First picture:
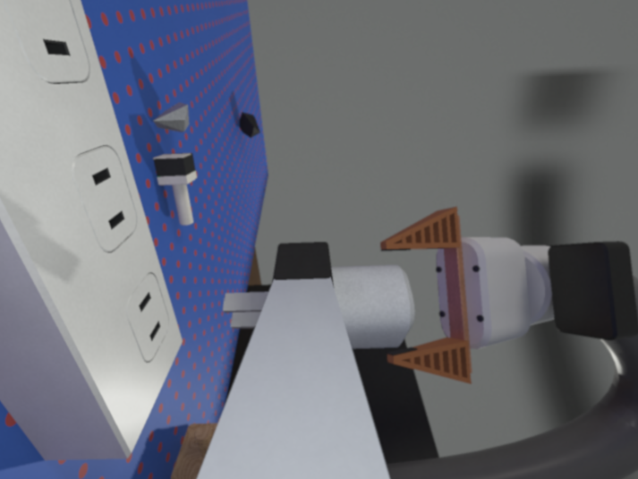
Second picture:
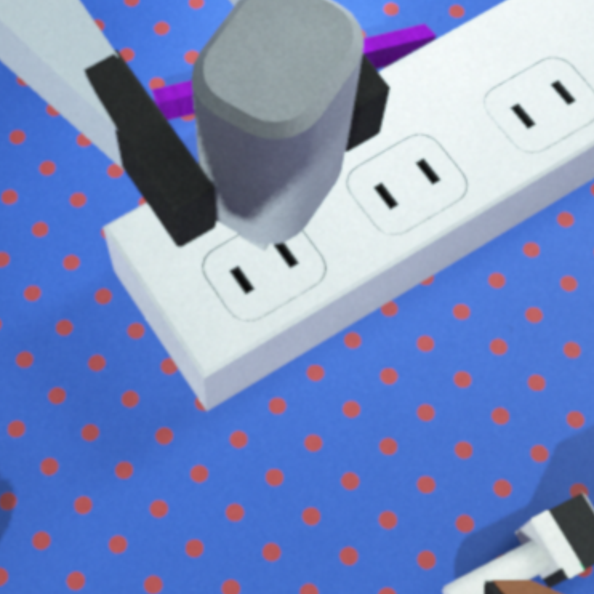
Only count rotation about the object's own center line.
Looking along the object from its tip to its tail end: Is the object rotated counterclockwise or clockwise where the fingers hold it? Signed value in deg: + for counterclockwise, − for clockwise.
-25
